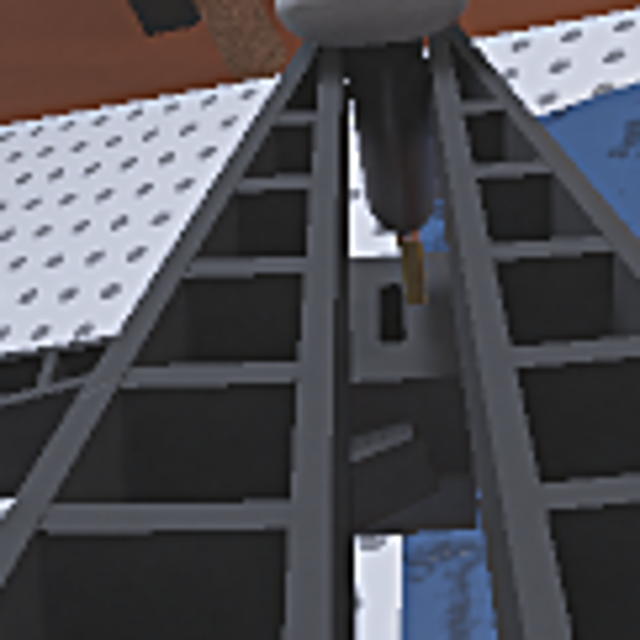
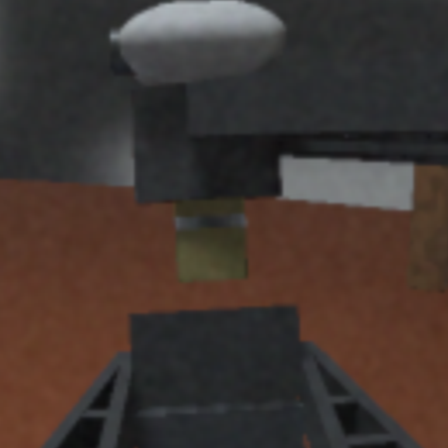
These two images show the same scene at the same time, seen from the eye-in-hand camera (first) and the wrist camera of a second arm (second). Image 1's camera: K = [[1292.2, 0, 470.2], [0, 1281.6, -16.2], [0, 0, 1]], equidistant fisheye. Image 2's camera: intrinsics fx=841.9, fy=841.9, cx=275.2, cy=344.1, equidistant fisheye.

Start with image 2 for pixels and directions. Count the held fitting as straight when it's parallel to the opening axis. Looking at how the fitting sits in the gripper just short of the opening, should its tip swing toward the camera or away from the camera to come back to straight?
Its tip should swing 4° toward the camera.
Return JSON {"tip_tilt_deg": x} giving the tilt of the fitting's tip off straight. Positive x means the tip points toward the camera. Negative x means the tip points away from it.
{"tip_tilt_deg": -4}
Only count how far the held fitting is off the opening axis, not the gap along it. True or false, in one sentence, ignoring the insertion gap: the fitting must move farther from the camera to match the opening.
False, it must not move farther from the camera.
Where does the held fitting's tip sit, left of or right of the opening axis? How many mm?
0 mm
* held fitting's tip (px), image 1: (414, 278)
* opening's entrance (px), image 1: (391, 312)
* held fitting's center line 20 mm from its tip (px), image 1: (392, 117)
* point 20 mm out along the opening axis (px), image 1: (380, 156)
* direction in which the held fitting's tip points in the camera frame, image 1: [0.09, 0.93, 0.35]
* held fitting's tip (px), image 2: (212, 280)
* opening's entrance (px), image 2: (213, 309)
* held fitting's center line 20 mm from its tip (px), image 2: (206, 153)
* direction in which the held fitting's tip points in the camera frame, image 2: [0.05, 0.99, 0.10]
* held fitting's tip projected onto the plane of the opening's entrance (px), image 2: (214, 309)
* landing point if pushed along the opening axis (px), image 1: (416, 312)
